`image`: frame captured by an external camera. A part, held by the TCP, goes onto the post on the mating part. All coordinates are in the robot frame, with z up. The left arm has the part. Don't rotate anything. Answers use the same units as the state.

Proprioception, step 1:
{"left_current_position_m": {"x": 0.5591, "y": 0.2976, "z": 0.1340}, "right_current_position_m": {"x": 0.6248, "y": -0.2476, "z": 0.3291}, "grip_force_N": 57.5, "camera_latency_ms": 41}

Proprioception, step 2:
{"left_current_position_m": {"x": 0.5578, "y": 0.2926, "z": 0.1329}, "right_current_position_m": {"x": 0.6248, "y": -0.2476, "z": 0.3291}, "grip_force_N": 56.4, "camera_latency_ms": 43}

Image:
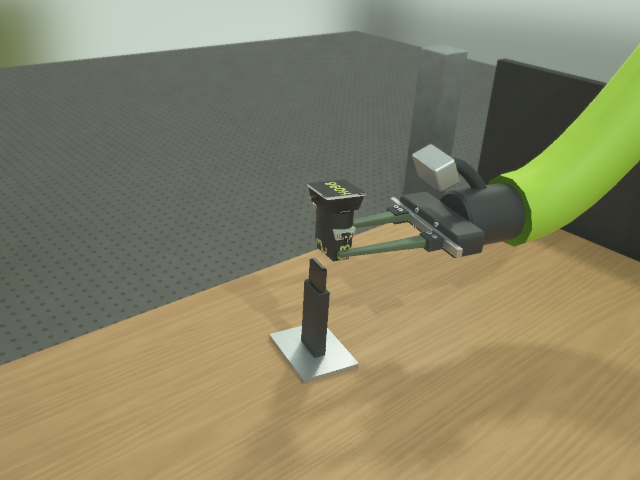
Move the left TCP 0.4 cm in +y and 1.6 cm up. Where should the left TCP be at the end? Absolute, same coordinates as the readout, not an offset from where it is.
{"x": 0.5578, "y": 0.2966, "z": 0.1489}

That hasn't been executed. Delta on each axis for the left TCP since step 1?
{"x": -0.0013, "y": -0.0050, "z": -0.0011}
